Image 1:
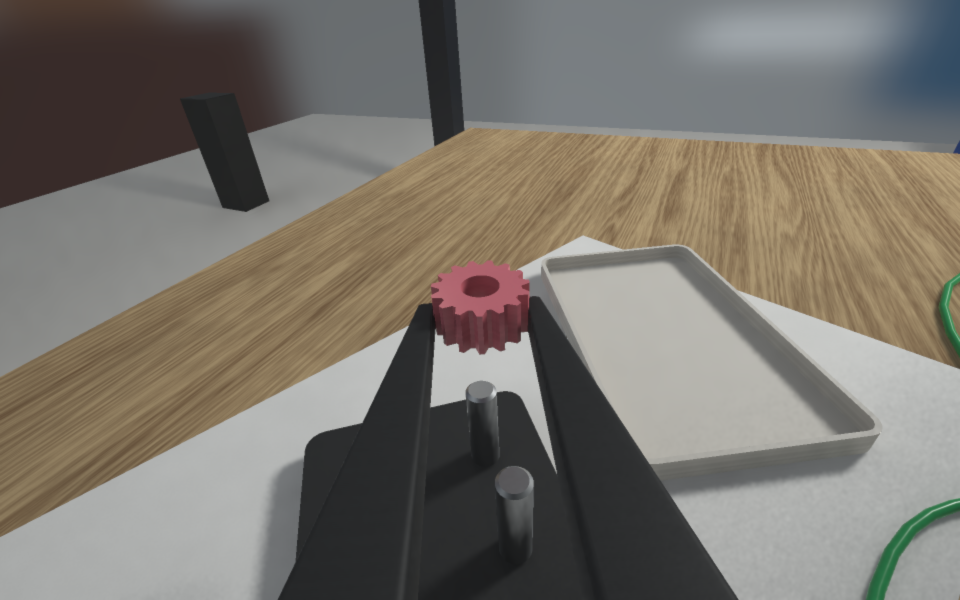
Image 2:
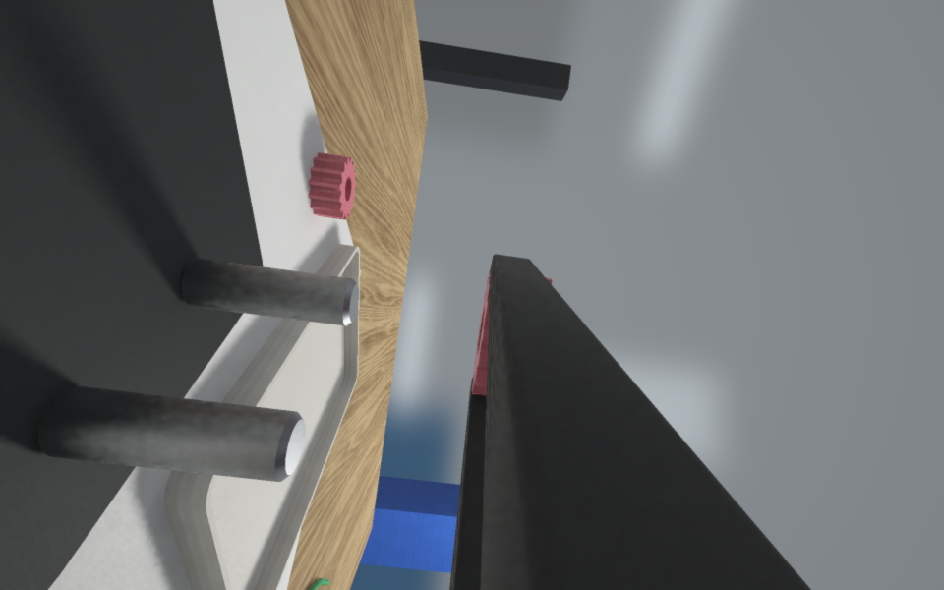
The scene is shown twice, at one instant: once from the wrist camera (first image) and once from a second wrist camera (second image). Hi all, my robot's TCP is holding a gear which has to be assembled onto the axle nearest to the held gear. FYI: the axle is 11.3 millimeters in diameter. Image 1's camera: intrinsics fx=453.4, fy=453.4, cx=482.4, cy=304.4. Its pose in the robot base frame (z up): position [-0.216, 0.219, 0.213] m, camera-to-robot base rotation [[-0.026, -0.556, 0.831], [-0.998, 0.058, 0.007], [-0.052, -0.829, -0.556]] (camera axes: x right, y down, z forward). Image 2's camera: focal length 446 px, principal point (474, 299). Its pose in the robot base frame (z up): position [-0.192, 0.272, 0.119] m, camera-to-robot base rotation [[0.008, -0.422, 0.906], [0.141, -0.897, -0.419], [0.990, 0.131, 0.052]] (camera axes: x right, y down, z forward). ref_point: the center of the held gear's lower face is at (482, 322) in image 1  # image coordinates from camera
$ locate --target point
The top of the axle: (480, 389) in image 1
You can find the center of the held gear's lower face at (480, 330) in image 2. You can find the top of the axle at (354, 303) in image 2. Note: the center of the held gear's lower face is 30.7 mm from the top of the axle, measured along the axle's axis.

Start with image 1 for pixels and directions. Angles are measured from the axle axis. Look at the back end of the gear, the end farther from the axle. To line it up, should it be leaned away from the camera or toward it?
Away
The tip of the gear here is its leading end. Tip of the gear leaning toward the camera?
No
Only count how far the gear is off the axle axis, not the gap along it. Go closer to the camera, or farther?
Farther.
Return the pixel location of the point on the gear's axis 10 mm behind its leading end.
(480, 297)
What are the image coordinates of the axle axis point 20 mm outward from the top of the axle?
(477, 346)
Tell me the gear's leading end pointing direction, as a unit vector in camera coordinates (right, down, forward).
[0.05, 0.81, 0.59]
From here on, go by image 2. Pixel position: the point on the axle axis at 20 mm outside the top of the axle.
(438, 313)
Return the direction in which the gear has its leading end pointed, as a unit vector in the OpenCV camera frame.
[-0.99, -0.15, -0.02]
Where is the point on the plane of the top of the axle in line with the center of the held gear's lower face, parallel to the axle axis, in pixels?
(352, 314)
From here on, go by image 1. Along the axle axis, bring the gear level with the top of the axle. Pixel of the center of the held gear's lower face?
(486, 391)
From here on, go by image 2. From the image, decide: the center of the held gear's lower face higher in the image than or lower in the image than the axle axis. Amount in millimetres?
2.6 mm lower
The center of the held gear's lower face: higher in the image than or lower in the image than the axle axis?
Lower
